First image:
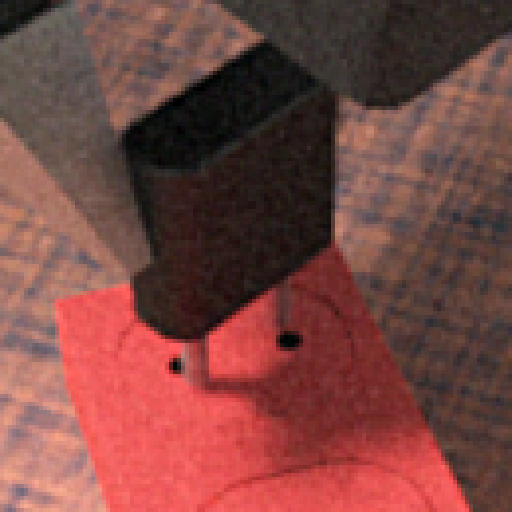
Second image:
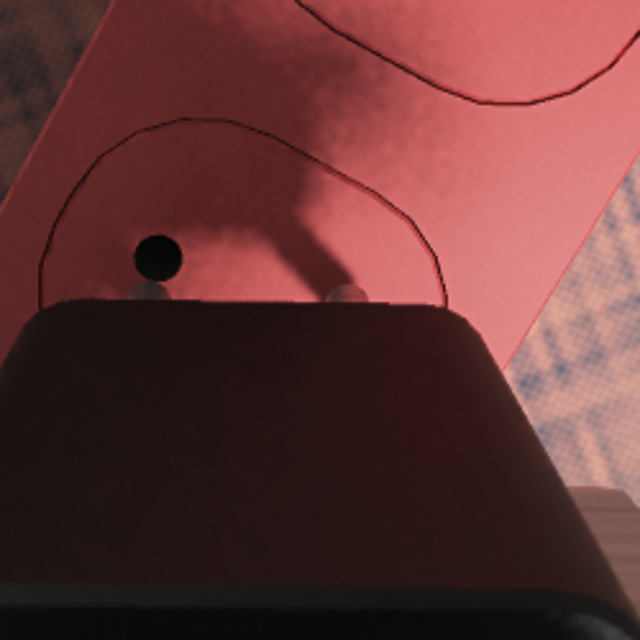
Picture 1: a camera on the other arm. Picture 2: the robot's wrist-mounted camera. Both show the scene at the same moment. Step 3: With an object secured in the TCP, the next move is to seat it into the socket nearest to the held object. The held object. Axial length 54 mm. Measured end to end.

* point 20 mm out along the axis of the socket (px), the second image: (243,402)
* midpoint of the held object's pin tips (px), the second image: (248,302)
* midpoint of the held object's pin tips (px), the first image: (236,350)
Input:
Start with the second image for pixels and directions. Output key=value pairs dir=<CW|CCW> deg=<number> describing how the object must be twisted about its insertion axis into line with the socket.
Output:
dir=CW deg=28
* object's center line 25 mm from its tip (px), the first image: (234,242)
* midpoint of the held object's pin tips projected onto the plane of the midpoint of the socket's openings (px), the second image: (248,296)
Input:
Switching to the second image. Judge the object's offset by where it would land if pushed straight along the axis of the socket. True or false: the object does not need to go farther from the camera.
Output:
False
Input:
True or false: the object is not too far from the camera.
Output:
True
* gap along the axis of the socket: 2 mm
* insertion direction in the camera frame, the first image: [0.01, 0.65, 0.76]
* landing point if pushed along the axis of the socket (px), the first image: (236,356)
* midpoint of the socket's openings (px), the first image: (235,353)
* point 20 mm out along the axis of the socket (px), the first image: (232,267)
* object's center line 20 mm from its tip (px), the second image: (250,399)
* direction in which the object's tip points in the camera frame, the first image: [0.00, 0.64, 0.77]
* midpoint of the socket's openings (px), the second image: (243,303)
